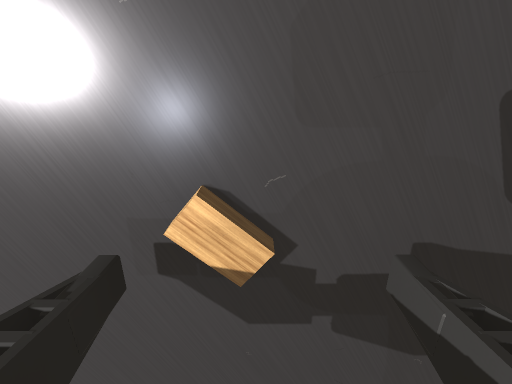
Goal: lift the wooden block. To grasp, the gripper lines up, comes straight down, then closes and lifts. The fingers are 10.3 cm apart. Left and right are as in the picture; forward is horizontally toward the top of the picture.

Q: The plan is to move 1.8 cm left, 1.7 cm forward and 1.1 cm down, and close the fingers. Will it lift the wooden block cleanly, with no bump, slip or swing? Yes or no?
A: Yes

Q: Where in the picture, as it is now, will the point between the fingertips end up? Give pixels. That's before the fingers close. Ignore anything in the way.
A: (210, 219)

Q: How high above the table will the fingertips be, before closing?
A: 0.5 cm
